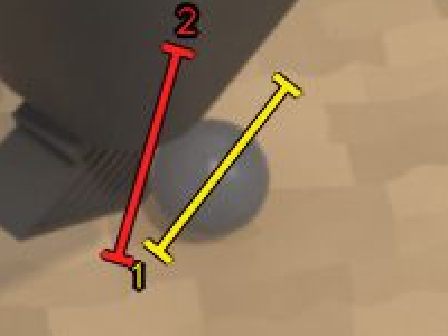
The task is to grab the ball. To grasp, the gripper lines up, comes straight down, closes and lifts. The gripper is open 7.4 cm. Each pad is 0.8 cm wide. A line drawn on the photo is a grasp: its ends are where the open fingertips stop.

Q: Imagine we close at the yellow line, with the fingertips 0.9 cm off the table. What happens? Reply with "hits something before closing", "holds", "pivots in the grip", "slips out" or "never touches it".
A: holds
